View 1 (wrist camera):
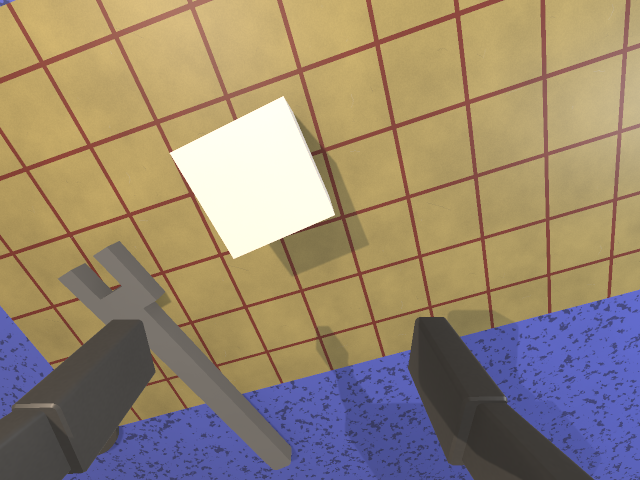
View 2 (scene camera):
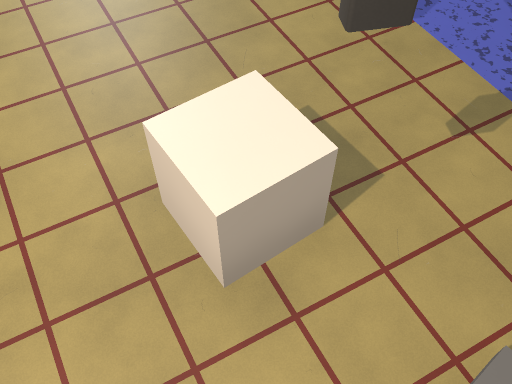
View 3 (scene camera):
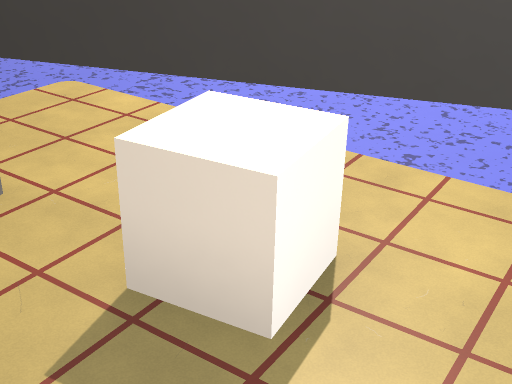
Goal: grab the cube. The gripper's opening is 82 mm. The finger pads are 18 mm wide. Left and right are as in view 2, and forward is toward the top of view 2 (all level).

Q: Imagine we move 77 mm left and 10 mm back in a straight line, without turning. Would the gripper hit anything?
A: No.
